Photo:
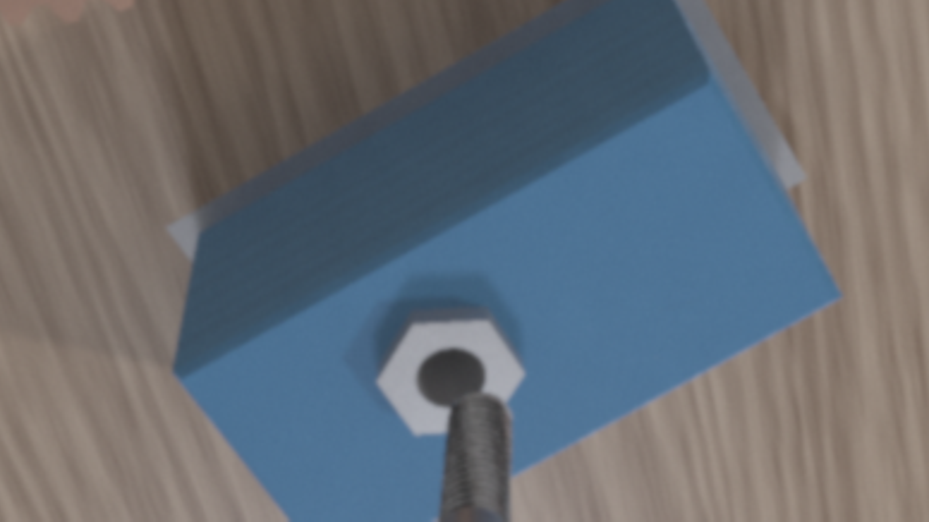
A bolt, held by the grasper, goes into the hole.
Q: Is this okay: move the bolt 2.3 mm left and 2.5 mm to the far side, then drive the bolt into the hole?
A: Not yet. Tilt the bolt's back end 6 degrees right and 5 degrees to the far side, pivoting on its leading end. Then make that move, and slide it straight in.
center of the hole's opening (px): (451, 378)
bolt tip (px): (480, 419)
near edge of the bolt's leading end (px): (477, 390)
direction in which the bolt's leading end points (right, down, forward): [0.00, -0.24, 0.97]
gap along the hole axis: 10.1 mm
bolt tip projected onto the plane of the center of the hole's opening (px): (472, 352)
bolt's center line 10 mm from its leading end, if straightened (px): (489, 495)
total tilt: 7 degrees
